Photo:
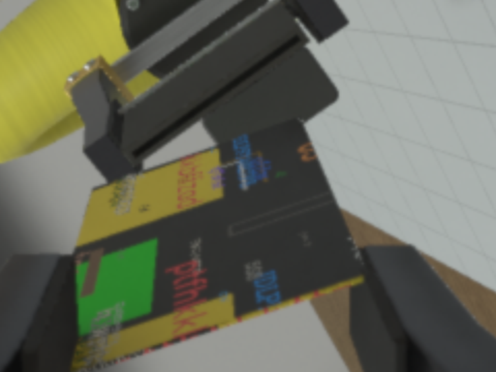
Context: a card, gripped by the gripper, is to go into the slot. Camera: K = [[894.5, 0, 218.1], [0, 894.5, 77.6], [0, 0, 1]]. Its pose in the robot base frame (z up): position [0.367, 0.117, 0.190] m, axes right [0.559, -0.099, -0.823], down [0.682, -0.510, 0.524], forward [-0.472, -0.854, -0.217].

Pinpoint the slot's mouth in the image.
(215, 97)
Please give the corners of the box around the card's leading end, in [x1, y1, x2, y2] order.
[97, 117, 296, 188]
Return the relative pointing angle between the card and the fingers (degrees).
4°
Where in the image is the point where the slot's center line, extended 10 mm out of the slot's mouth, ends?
(218, 107)
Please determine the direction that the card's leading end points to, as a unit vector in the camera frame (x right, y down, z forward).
[-0.03, -0.24, 0.97]
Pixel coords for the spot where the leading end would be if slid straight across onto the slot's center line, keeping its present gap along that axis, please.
(222, 123)
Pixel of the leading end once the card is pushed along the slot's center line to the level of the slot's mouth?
(191, 124)
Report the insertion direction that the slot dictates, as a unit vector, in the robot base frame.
[-0.67, -0.69, -0.28]
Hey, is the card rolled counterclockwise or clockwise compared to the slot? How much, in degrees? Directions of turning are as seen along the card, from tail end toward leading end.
Clockwise, 16°
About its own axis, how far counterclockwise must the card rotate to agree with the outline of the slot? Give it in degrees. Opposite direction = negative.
16
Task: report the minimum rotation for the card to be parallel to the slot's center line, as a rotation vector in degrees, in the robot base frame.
[-1, 2, -2]
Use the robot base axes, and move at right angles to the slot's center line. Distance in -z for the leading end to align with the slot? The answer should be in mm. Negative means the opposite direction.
8.8
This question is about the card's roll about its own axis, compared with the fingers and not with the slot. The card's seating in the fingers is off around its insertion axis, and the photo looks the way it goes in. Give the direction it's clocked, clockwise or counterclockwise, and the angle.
counterclockwise, 18°
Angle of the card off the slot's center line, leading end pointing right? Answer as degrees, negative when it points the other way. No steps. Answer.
2
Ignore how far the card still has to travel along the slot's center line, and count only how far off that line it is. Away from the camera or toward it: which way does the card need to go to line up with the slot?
toward
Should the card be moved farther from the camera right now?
No
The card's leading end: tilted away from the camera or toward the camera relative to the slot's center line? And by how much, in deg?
Away, 1°
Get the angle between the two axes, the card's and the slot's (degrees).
3°
